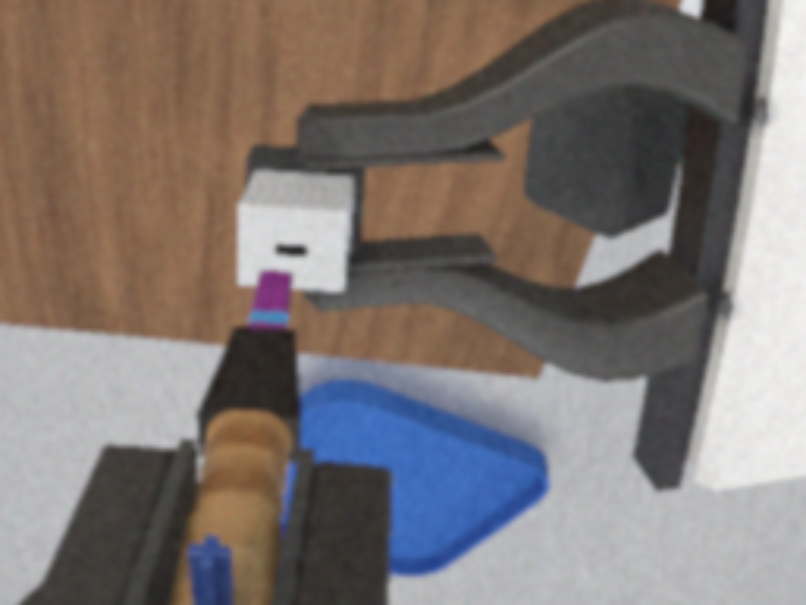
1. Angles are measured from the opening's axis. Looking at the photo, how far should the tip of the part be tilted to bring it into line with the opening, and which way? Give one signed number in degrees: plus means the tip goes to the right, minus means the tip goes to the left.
4°
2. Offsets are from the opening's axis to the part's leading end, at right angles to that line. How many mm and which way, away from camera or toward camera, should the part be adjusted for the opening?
3 mm away from the camera.
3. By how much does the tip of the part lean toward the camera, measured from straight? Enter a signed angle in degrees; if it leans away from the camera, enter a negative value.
4°
